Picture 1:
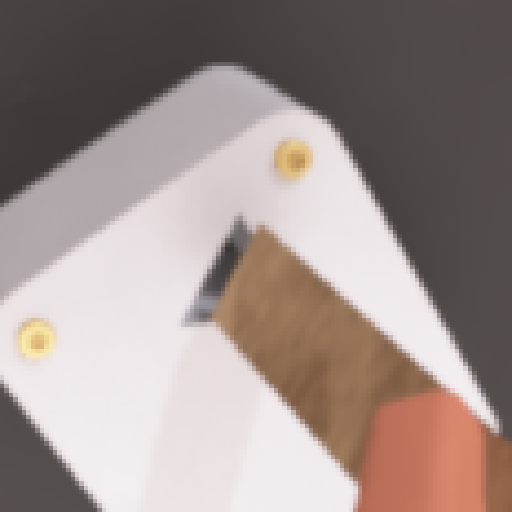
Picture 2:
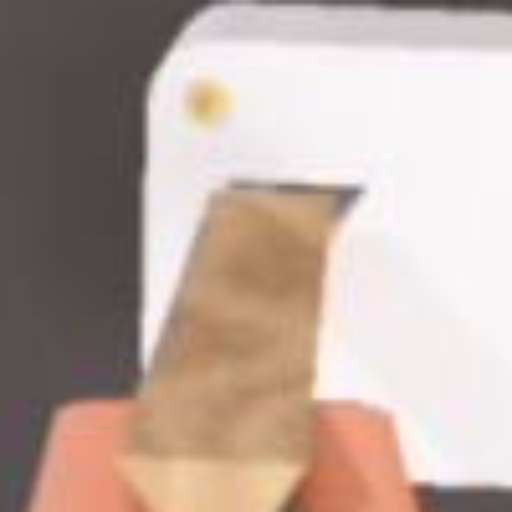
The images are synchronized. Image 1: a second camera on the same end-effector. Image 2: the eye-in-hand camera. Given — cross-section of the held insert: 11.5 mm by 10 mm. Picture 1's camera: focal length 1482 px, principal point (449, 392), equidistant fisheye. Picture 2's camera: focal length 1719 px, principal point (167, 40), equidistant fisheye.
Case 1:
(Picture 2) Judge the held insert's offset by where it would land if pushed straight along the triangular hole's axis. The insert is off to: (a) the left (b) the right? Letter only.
a
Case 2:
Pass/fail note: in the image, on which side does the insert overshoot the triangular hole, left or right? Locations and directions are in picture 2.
Left
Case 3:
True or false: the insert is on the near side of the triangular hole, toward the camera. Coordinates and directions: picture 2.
True
